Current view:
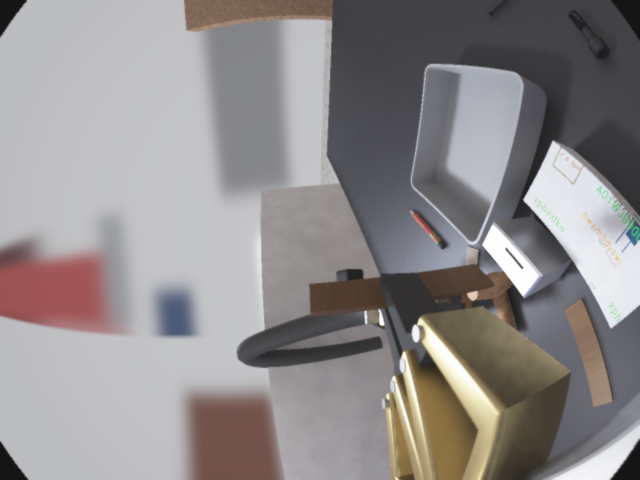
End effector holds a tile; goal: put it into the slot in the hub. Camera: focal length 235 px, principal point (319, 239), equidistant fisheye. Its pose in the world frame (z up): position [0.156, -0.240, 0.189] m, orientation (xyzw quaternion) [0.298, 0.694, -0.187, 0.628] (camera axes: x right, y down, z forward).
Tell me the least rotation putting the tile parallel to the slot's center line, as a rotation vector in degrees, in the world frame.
[-6, -4, 0]

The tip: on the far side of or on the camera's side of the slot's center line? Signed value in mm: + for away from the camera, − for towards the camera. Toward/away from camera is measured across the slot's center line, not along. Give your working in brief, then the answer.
Tip at (483, 274), slot at (514, 258)
Gap along the axis ≈ 37.1 mm
Pushed straight in, it lands at (518, 263)
Its miss has a component of 2.9 px towards the camera
Scale that way ≈ 1.14 px/mm
Offset = 2.9 / 1.14 = 2.5 mm
So: -2.5

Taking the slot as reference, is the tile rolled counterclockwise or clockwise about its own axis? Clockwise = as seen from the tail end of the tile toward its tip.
Counterclockwise

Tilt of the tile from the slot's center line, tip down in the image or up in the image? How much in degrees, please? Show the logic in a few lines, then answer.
Tip at (483, 274)
50 mm back along its center line: (405, 288)
If it were straight, that would be at (410, 295)
The difference has a component of 7.4 px up in the image
At about 2.12 px/mm, that's 7.4 / 2.12 = 3.5 mm
Its tail end leans asin(3.5 / 50) = 4° that way, so its tip points down in the image
So: Down, 4°

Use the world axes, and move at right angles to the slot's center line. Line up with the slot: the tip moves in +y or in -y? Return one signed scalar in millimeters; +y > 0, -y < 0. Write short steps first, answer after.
Move down in the image ≈ -4.0 mm, along [0.39, 0.92, 0.00]
Move away from the camera ≈ 2.6 mm, along [0.92, -0.39, 0.00]
y: -4.0 × 0.92 + 2.6 × -0.39 = -4.7 mm
So: -4.7

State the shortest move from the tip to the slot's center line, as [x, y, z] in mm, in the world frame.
[0.8, -4.7, 0.0]

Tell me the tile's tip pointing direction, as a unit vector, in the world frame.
[-0.06, 0.10, -0.99]
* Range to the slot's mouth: 17.1 cm
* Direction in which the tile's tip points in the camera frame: [1.00, -0.08, 0.02]
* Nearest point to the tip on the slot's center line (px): (479, 268)
